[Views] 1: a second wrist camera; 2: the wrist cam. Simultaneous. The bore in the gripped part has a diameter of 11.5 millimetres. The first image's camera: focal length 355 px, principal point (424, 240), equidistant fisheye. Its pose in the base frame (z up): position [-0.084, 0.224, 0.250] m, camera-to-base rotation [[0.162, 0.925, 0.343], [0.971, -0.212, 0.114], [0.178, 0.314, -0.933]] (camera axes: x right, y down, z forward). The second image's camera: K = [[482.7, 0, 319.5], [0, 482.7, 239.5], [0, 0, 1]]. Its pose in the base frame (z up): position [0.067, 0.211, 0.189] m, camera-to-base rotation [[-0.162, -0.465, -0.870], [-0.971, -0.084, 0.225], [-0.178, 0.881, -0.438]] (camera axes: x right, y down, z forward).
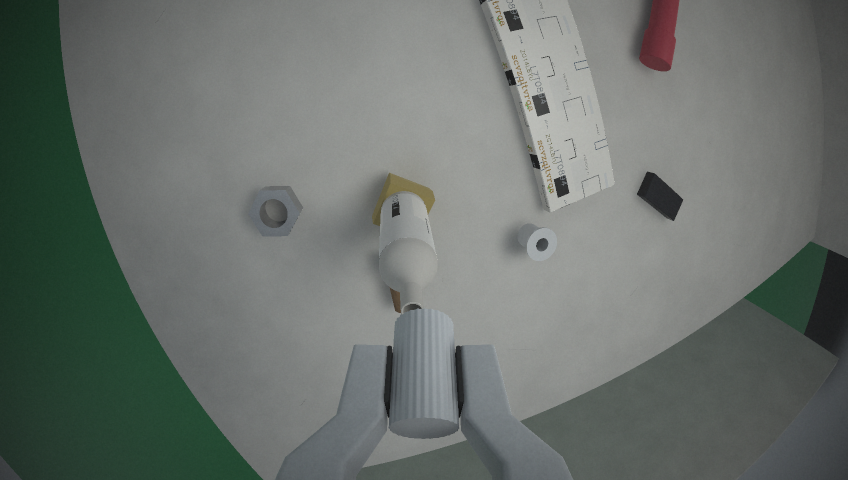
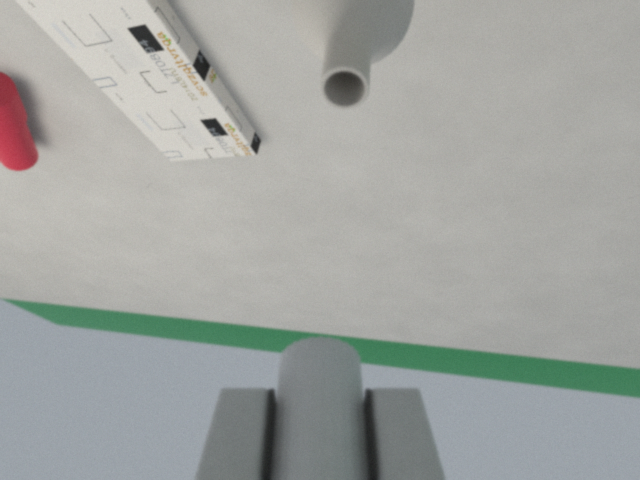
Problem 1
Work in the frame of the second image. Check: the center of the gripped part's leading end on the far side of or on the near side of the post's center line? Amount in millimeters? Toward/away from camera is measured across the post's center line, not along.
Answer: 34 mm to the far side
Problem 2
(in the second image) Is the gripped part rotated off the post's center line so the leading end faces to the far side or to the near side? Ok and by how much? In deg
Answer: 11 degrees to the far side
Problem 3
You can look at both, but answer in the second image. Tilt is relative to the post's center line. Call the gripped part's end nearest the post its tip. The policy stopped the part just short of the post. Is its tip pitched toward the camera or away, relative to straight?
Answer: Its tip is pitched away from the camera.
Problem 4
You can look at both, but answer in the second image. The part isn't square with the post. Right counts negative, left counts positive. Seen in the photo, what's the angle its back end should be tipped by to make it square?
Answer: 4°
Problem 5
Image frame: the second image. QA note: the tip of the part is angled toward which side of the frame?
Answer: Left
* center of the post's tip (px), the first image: (412, 311)
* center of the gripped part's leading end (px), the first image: (424, 326)
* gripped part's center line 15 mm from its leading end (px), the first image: (424, 373)
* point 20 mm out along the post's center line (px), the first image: (415, 345)
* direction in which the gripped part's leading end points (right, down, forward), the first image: [0.00, -0.66, 0.75]
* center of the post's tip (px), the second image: (344, 89)
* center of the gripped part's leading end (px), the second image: (319, 361)
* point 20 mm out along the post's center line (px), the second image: (338, 155)
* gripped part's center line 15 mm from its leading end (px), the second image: (319, 433)
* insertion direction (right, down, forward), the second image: [0.09, -0.78, 0.62]
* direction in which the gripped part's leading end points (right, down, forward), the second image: [0.00, -0.66, 0.75]
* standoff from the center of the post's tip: 44 mm
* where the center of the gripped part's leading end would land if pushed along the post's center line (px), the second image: (334, 202)
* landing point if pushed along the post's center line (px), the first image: (413, 244)
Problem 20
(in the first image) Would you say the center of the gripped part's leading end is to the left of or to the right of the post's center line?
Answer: right
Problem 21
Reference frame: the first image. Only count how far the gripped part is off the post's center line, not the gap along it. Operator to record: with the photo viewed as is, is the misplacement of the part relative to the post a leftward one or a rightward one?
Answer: Rightward
